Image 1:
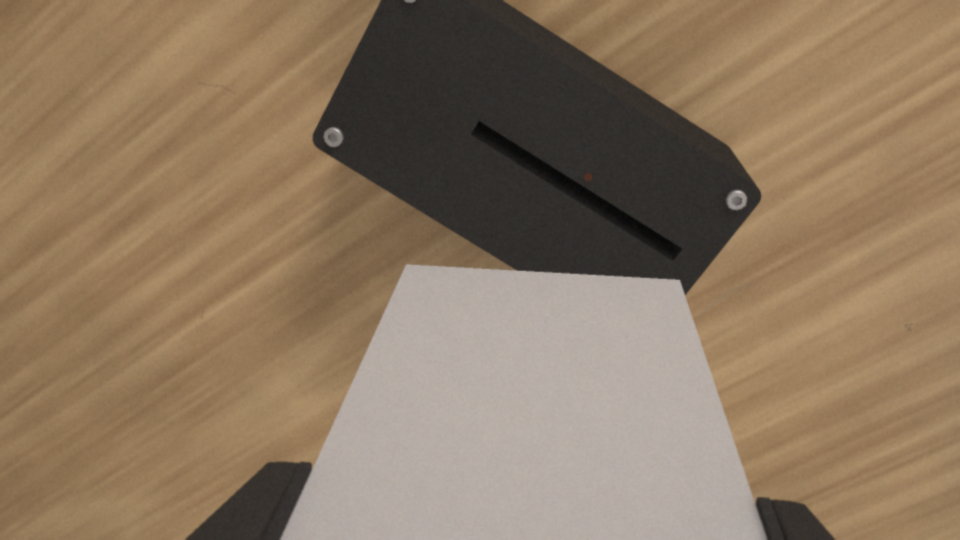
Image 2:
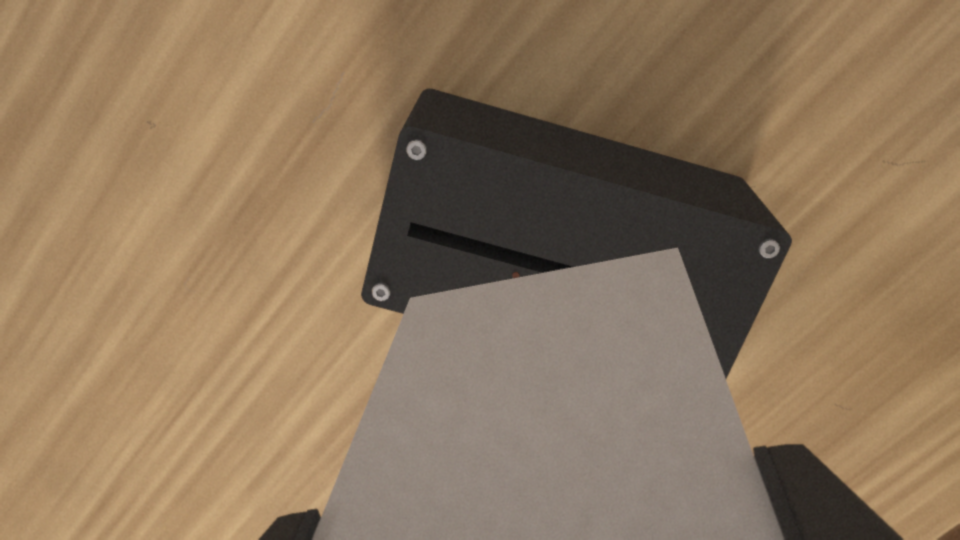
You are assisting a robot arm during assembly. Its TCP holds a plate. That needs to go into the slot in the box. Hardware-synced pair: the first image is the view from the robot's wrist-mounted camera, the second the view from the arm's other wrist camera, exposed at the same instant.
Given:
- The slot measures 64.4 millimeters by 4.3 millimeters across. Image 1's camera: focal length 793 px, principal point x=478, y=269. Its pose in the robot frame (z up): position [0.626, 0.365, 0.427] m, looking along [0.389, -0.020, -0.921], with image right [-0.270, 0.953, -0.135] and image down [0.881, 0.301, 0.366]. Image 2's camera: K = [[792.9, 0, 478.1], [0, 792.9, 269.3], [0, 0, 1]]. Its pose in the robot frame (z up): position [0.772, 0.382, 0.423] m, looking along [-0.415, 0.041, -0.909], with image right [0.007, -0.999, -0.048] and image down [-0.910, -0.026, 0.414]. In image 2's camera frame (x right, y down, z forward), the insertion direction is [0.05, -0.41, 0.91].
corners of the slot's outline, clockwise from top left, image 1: x=478, y=120, x=682, y=248, x=673, y=261, x=470, y=134
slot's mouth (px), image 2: x=520, y=259
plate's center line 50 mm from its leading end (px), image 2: x=534, y=395

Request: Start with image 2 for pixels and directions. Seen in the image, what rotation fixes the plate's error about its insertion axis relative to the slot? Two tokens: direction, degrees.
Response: clockwise 29

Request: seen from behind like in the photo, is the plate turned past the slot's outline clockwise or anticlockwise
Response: anticlockwise
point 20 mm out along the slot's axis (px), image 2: x=520, y=291

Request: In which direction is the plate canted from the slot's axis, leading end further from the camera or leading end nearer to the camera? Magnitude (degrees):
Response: further, 1°
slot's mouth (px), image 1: x=577, y=192
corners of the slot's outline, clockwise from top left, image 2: x=410, y=221, x=633, y=282, x=628, y=296, x=406, y=236
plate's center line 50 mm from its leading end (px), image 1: x=534, y=393
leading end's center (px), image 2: x=540, y=277
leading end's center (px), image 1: x=540, y=276
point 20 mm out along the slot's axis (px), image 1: x=576, y=214

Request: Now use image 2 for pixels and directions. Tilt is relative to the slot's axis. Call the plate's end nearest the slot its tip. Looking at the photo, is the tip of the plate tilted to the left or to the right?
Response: To the right.
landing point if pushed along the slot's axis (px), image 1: x=549, y=226

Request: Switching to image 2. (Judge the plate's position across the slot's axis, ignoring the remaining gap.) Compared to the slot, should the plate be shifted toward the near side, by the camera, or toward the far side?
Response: Toward the far side, 11.3 mm.
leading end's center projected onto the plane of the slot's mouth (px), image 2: x=537, y=221

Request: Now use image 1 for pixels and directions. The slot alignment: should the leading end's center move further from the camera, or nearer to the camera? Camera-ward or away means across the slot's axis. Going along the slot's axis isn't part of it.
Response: nearer
